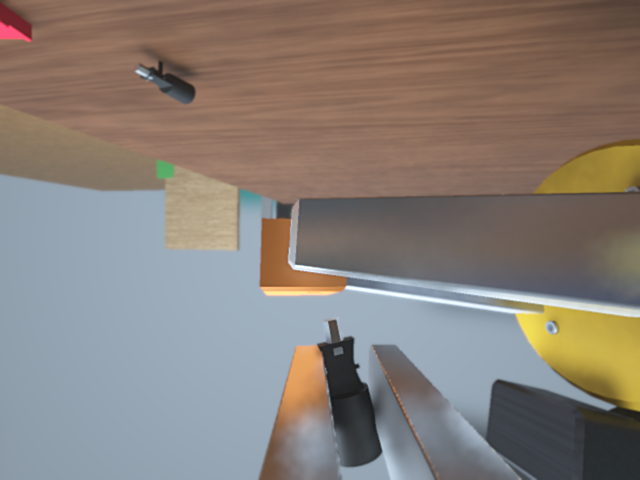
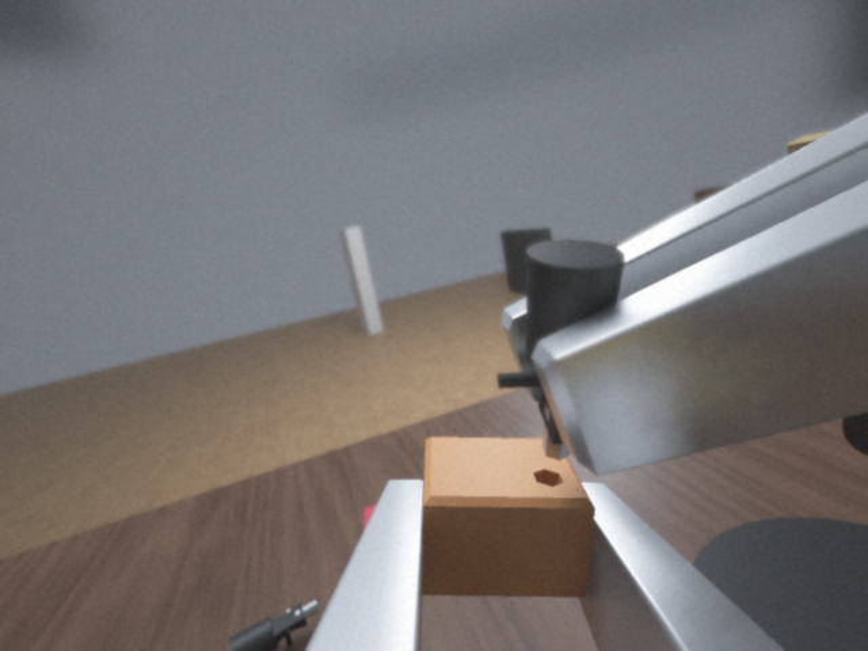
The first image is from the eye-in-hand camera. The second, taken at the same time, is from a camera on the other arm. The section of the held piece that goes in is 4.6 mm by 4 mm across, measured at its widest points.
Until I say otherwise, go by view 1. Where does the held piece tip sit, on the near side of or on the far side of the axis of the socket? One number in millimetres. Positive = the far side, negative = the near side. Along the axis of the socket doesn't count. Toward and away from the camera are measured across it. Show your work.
View 1: tip at (330, 319), socket at (317, 292)
View 2: tip at (555, 451), socket at (548, 477)
Let g be the gap along the axis, d the offset away from view 1's camera, and s the offset to the right in view 1
s ≈ 3.6 mm
In view 1 it looks 7.2 mm out along the axis: 1.0 g + 0.04 d = 7.2
In view 2 it looks 0.8 mm across the axis (right is positive): -0.91 d + 0.42 s = 0.8
Solving: g = 7.2 mm, d = 0.8 mm
=> 0.8
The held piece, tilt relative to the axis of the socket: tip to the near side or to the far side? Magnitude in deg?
5 degrees to the near side
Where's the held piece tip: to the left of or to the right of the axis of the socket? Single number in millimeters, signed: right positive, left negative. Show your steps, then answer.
Tip at (330, 319), socket at (317, 292)
Gap along the axis ≈ 7.1 mm
Pushed straight in, it lands at (330, 292)
Its miss has a component of 13.2 px right
Scale that way ≈ 3.71 px/mm
Offset = 13.2 / 3.71 = 3.6 mm
=> 3.6
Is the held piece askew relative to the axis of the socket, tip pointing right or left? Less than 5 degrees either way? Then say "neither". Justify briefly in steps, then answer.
Tip at (330, 319)
30 mm back along its center line: (354, 437)
If it were straight, that would be at (332, 444)
The difference has a component of 22.6 px right
At about 3.99 px/mm, that's 22.6 / 3.99 = 5.7 mm
Its tail end leans asin(5.7 / 30) = 11° that way, so its tip points left
=> left
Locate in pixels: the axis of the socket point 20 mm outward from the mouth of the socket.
(317, 371)
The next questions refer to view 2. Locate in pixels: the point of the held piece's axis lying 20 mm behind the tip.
(566, 343)
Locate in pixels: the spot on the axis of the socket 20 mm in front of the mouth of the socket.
(557, 369)
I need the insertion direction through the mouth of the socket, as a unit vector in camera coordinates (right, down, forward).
[-0.02, 0.97, 0.23]
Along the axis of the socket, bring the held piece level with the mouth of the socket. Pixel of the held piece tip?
(552, 489)
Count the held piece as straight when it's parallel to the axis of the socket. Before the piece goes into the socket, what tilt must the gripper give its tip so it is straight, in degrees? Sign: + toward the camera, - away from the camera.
+12°
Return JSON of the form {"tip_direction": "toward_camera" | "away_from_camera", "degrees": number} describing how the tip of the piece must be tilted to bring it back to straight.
{"tip_direction": "toward_camera", "degrees": 12}
